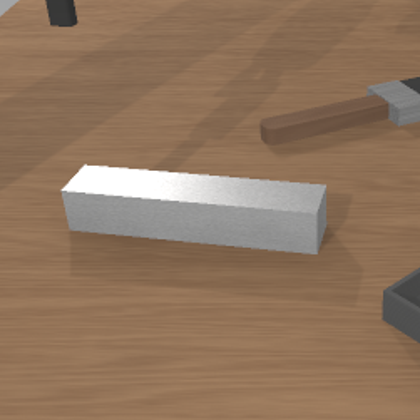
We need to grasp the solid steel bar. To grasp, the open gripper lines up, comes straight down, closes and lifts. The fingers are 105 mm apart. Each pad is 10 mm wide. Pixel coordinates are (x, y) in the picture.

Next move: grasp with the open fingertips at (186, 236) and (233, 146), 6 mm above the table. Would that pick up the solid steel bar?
Yes
